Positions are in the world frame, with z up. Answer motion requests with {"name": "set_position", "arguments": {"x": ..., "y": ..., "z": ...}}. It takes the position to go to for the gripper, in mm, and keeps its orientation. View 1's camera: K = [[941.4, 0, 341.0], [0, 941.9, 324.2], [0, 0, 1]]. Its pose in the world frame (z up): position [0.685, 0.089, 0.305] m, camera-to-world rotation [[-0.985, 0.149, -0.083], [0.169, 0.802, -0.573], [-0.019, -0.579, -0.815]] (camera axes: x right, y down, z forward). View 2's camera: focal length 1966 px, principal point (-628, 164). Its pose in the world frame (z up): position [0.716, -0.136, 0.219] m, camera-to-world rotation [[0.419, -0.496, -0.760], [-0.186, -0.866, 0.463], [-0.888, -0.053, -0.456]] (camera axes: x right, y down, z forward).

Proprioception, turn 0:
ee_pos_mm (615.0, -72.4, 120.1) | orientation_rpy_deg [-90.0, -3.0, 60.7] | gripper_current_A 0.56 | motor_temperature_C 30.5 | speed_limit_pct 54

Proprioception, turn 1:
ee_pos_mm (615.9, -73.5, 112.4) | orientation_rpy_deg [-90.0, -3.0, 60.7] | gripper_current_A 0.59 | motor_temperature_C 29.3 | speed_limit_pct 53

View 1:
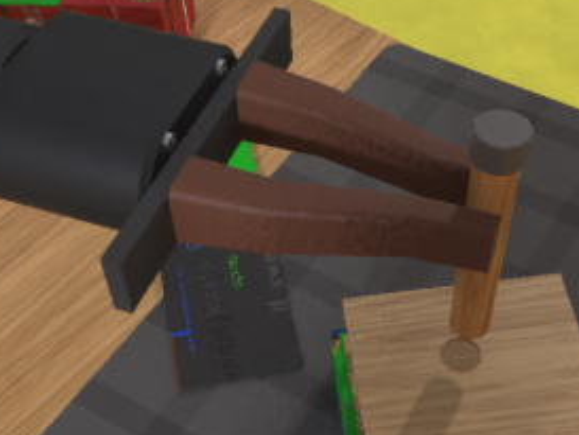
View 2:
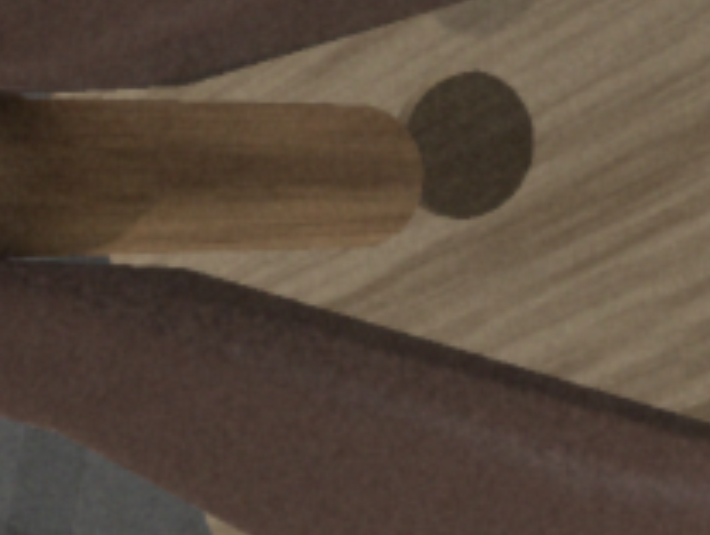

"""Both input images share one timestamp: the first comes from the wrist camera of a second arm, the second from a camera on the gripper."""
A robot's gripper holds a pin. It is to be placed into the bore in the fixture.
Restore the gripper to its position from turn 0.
{"name": "set_position", "arguments": {"x": 615.0, "y": -72.4, "z": 120.1}}

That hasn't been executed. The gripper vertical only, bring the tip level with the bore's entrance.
{"name": "set_position", "arguments": {"x": 615.9, "y": -73.5, "z": 99.2}}

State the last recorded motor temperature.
29.3 C

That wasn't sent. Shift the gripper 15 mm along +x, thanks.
{"name": "set_position", "arguments": {"x": 630.9, "y": -73.5, "z": 112.4}}
